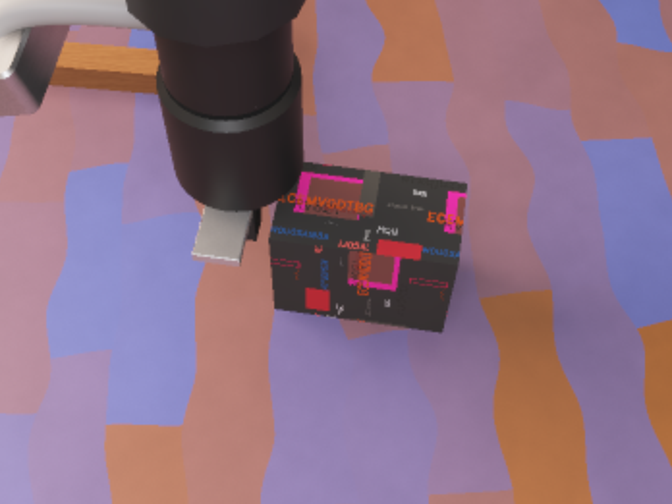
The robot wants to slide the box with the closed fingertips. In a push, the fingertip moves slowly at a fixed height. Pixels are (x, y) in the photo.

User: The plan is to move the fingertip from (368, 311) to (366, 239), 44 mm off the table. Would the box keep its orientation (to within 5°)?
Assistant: Yes.
